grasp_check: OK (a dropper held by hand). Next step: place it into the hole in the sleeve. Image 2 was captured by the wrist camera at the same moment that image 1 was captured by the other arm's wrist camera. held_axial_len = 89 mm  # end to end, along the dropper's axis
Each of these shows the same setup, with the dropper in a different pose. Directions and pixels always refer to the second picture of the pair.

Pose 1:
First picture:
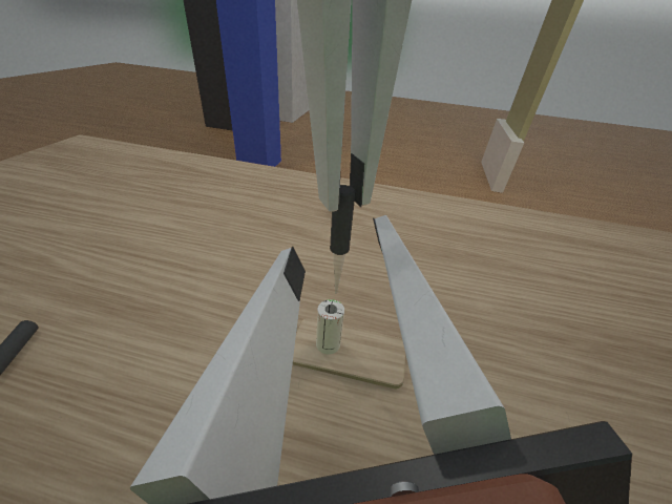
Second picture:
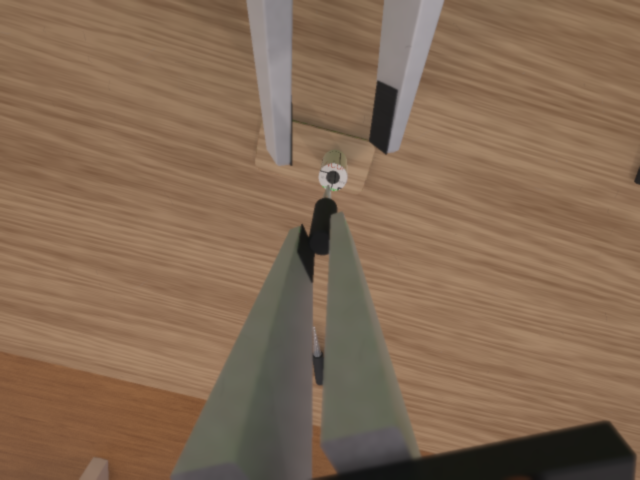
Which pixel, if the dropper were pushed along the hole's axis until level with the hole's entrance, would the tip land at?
(329, 178)
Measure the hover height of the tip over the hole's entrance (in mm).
17.3 mm

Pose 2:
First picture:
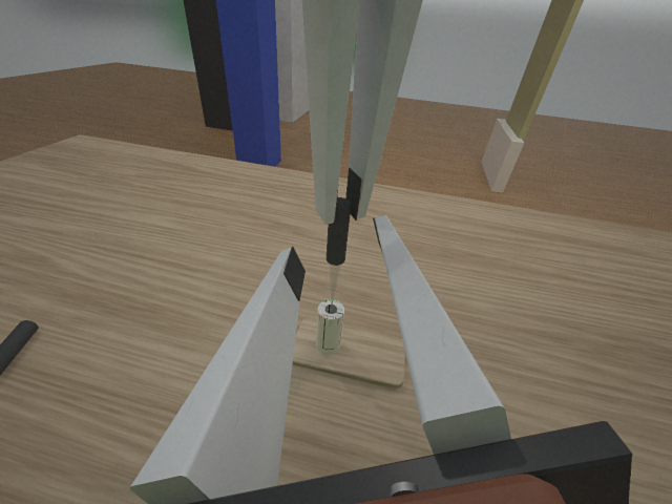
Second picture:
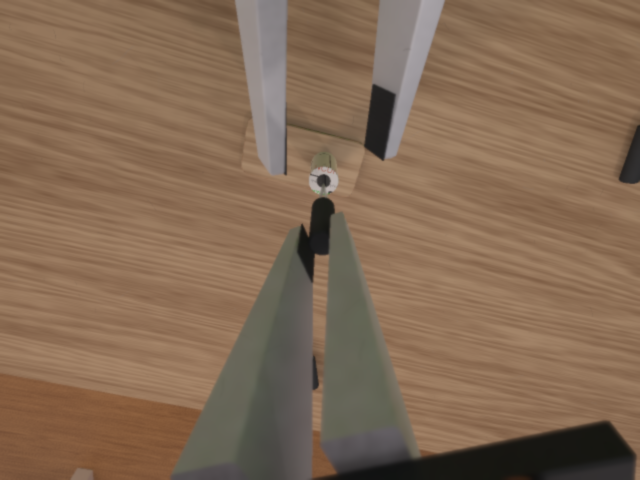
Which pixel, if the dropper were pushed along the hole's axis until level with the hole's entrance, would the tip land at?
(323, 181)
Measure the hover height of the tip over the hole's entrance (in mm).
8.9 mm

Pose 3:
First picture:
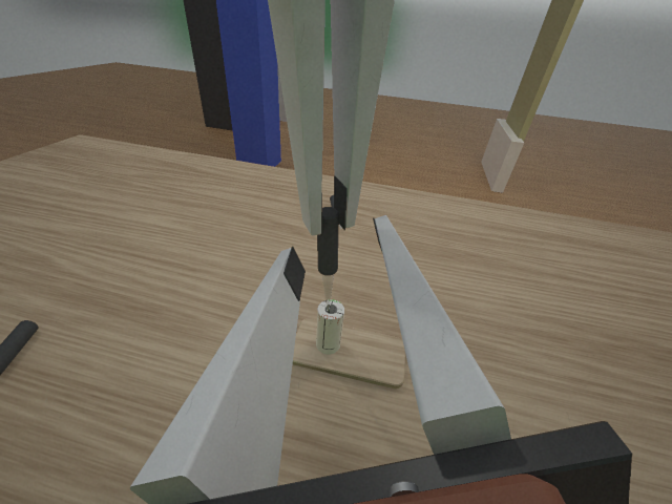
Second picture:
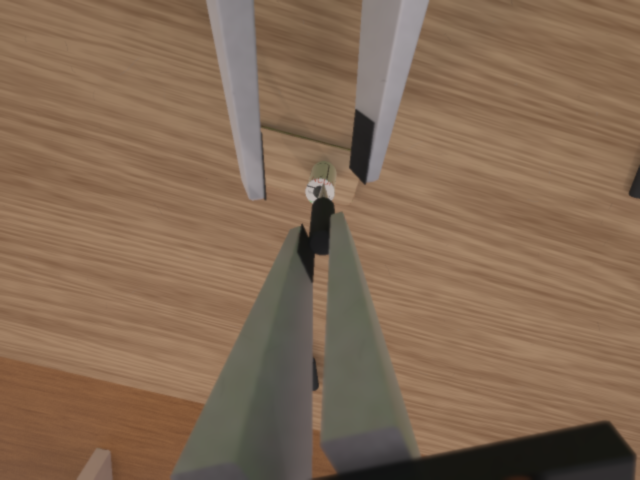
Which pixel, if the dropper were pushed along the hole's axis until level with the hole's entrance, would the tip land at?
(324, 181)
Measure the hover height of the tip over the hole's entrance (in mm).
7.5 mm

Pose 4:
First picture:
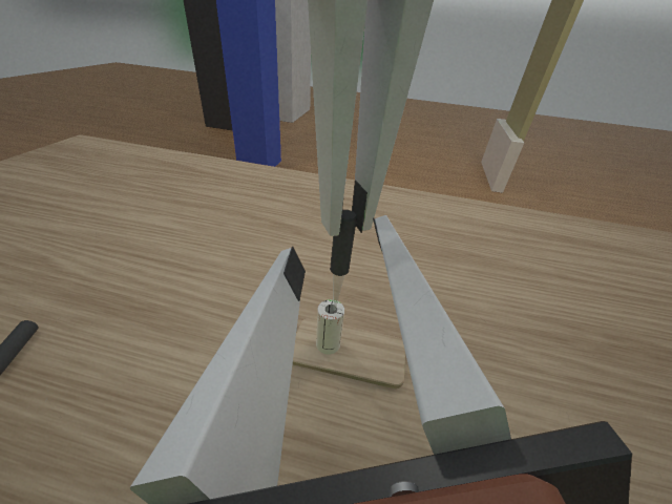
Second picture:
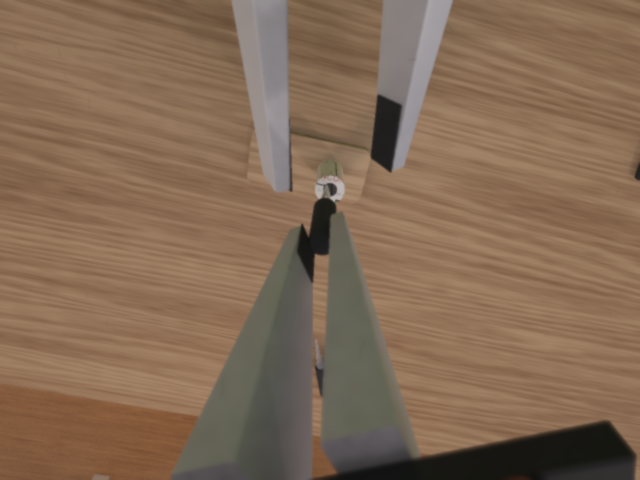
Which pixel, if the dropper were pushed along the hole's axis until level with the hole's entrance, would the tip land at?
(326, 184)
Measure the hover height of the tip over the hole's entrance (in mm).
3.0 mm
